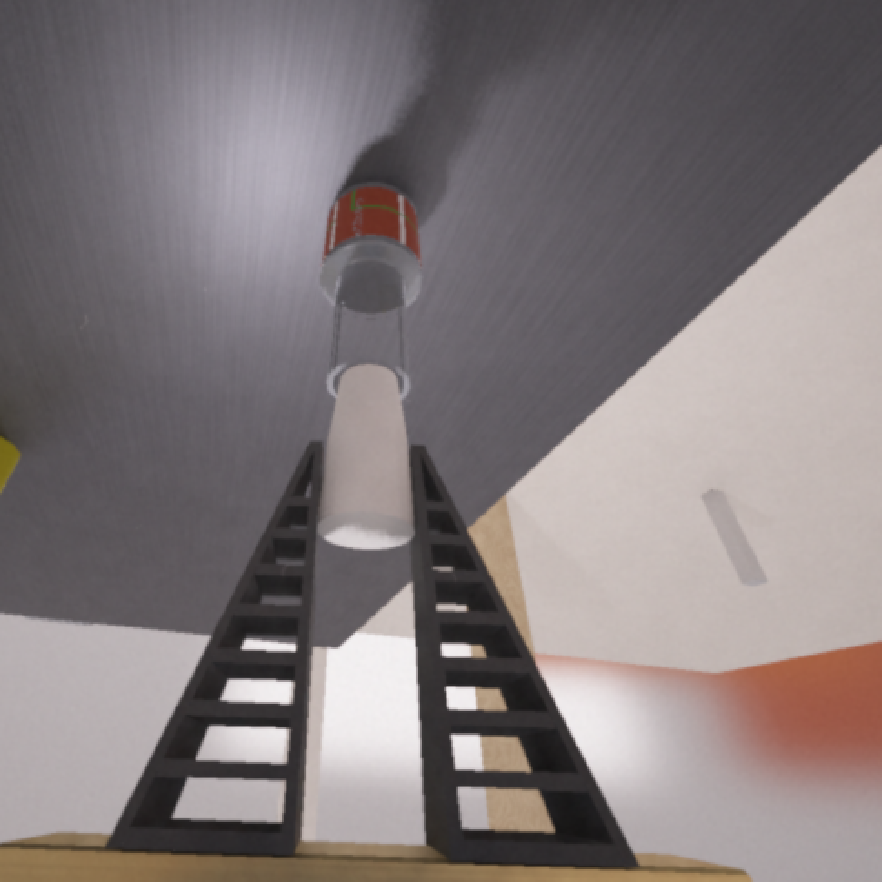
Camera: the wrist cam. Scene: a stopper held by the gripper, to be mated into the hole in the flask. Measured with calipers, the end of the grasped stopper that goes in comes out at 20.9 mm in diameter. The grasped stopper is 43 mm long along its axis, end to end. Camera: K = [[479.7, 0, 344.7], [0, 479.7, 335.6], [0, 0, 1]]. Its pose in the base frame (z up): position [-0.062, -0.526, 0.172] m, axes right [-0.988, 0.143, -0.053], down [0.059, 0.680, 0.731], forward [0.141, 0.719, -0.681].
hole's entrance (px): (368, 385)
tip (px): (368, 382)
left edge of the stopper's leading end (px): (340, 381)
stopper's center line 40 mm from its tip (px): (365, 519)
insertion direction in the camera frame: [0.05, -0.73, 0.68]
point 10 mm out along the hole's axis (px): (367, 413)
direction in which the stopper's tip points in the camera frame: [0.05, -0.73, 0.68]
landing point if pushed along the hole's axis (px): (369, 377)
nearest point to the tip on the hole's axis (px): (368, 390)

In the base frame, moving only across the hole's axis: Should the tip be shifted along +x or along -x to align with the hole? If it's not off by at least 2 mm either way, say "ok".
ok

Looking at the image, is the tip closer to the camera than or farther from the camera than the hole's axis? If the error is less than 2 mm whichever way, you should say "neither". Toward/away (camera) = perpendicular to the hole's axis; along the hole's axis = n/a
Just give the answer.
closer

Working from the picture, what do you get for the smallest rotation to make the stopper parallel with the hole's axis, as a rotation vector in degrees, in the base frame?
[0, 0, 0]

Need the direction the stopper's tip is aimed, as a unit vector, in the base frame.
[0.00, 0.00, -1.00]

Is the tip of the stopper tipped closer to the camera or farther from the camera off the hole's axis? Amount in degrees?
0°

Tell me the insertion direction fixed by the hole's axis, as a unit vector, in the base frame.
[0.00, 0.00, -1.00]
